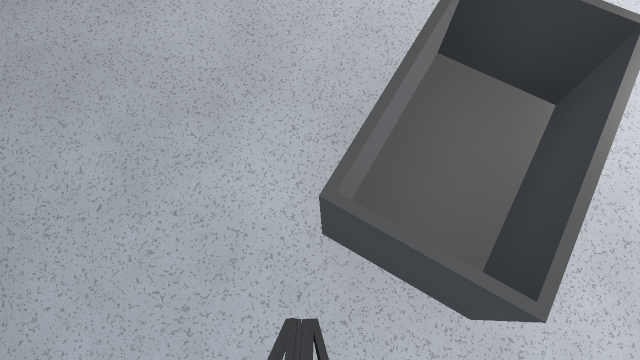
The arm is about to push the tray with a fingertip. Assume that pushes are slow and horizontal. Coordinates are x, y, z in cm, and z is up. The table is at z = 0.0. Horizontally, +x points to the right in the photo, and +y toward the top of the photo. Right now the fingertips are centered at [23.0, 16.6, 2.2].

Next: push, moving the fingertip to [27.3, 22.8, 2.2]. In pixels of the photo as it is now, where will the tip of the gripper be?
[404, 166]

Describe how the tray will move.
It slides, and turns clockwise by about 10° (seen from above).
